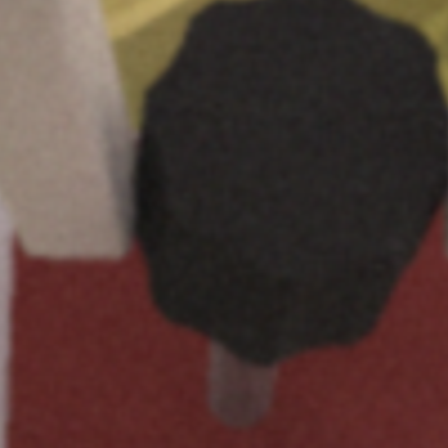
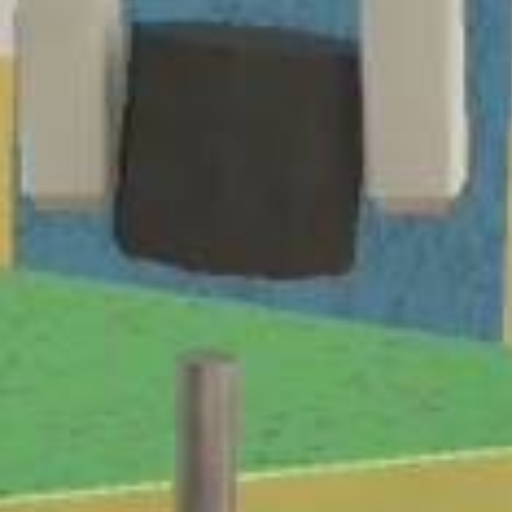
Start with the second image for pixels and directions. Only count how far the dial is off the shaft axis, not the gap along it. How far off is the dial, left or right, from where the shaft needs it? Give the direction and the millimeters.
2.1 mm right
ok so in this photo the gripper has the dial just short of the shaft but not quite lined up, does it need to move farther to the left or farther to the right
farther to the left
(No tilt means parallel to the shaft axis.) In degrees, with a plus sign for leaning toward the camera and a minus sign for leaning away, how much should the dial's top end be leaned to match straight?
+2°
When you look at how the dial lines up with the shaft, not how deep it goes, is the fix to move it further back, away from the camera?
No
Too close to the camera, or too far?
Too far.
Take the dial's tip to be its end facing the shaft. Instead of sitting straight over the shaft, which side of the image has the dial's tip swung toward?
Left
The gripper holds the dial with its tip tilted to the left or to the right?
The tip is tilted to the left.
